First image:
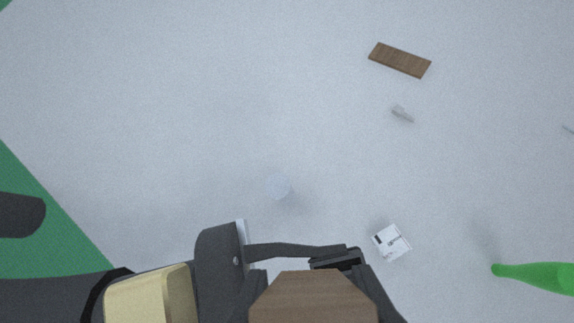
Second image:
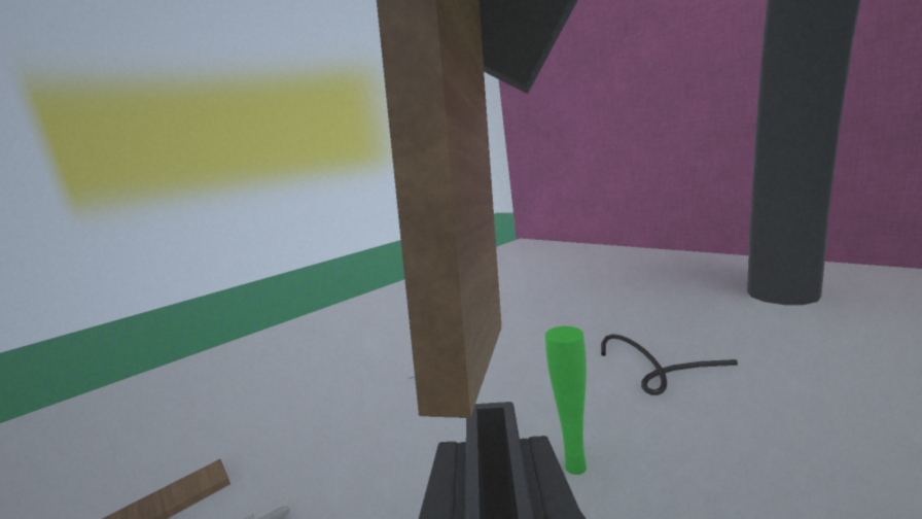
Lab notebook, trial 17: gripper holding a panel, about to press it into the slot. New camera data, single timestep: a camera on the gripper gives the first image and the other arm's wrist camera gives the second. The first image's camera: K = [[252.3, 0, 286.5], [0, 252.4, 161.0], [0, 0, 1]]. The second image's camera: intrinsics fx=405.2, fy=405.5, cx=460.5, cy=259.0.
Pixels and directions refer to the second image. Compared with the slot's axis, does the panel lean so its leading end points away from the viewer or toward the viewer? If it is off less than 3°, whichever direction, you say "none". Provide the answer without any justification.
toward
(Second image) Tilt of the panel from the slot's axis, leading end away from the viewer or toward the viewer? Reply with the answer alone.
toward
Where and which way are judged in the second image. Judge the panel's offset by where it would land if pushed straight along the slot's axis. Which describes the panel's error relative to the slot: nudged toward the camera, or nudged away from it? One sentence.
It's nudged toward the camera.
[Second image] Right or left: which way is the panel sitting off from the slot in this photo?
left
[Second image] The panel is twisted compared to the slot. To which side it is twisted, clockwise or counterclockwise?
Clockwise
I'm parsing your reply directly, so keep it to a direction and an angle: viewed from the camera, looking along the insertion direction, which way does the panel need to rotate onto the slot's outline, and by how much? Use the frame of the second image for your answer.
counterclockwise 10°
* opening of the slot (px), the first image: (337, 267)
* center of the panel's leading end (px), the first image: (309, 275)
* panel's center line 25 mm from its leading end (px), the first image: (309, 283)
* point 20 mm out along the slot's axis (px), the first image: (337, 271)
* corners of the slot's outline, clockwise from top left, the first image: (313, 267), (360, 256), (363, 267), (316, 277)
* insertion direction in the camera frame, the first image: [0.19, 0.27, 0.94]
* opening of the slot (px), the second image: (493, 455)
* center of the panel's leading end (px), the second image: (470, 362)
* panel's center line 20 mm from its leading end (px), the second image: (458, 212)
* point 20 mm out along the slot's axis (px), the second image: (486, 358)
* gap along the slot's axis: 27.3 mm
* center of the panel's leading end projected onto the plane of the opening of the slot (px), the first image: (314, 268)
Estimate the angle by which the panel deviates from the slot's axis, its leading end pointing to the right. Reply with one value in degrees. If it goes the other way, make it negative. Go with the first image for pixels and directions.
-7
